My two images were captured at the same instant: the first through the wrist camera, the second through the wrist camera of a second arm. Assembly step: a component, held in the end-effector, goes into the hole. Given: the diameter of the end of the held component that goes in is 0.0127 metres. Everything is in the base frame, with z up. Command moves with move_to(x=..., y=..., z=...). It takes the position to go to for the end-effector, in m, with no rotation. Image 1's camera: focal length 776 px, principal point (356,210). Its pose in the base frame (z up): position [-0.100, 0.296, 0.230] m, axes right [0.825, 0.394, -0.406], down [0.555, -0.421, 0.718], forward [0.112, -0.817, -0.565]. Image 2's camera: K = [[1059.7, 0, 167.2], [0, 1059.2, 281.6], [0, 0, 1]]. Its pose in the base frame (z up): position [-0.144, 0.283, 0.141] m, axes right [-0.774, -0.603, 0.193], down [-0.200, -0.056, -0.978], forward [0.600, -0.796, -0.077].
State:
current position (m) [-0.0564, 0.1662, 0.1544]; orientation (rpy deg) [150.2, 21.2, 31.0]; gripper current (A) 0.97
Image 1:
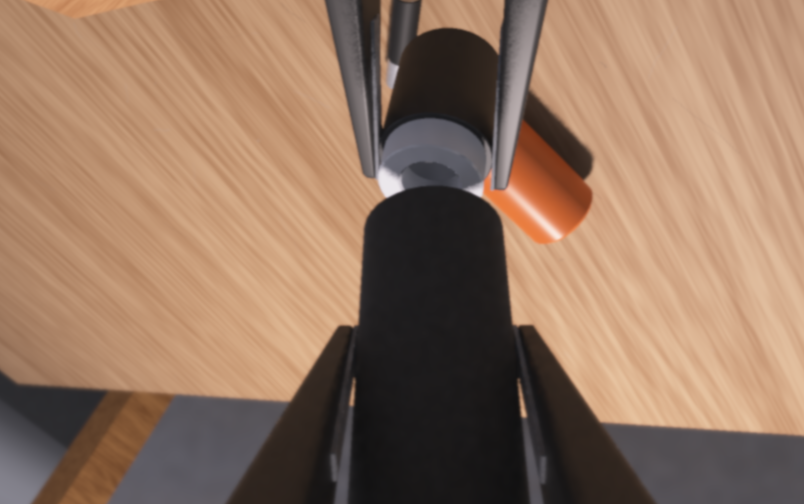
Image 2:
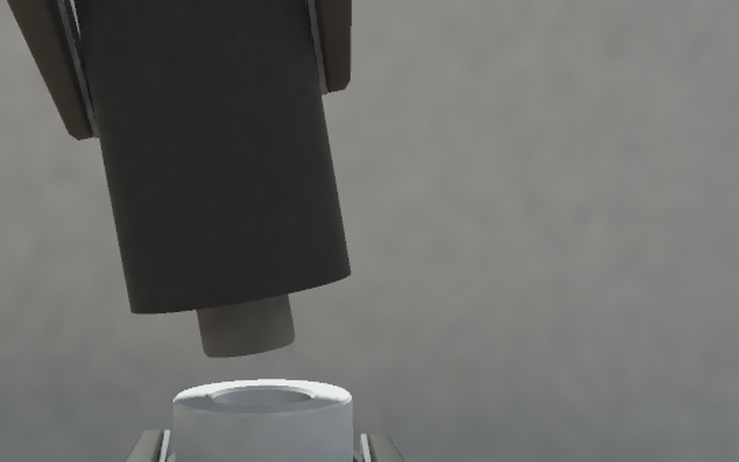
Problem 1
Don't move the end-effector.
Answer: move_to(x=-0.0564, y=0.1662, z=0.1544)
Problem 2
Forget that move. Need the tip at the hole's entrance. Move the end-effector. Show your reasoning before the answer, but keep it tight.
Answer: Now at [-0.0564, 0.1662, 0.1544]
Move by [-0.0026, -0.0011, -0.0060]
x: -0.0564 - 0.0026 = -0.0590
y: 0.1662 - 0.0011 = 0.1651
z: 0.1544 - 0.0060 = 0.1484
So: move_to(x=-0.0590, y=0.1651, z=0.1484)
